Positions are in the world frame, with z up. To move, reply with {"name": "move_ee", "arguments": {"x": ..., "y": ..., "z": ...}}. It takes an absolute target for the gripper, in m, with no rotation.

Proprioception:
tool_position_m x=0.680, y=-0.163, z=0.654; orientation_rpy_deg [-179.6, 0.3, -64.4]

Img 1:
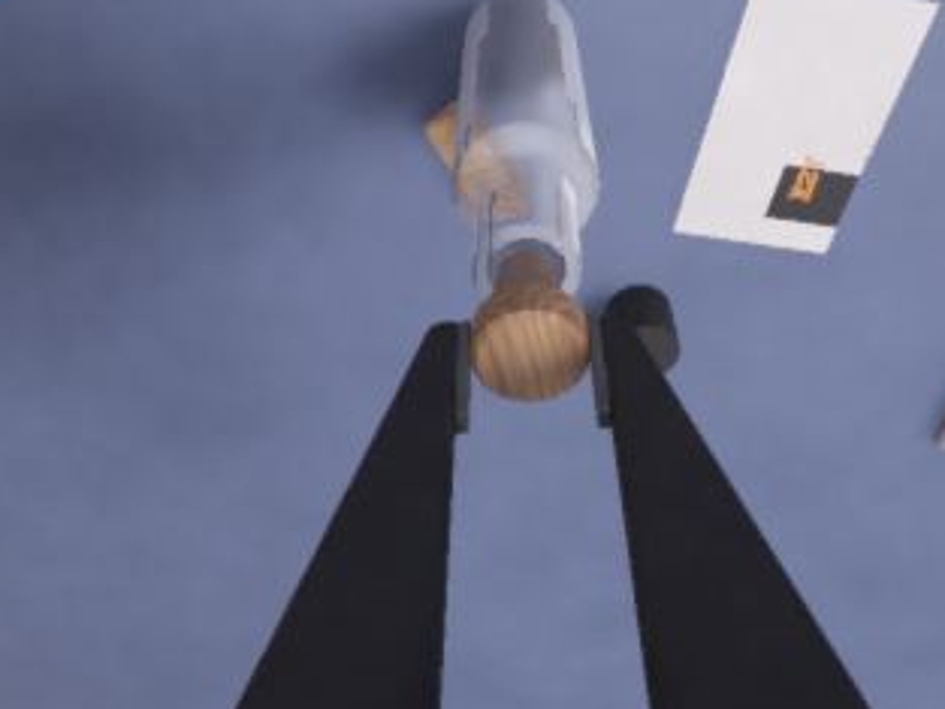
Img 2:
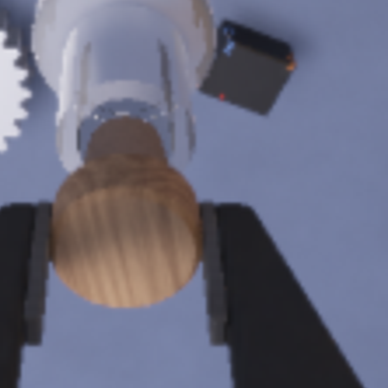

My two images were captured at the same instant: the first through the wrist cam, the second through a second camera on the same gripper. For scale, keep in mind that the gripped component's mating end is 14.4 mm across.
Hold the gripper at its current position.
{"name": "move_ee", "arguments": {"x": 0.680, "y": -0.163, "z": 0.654}}
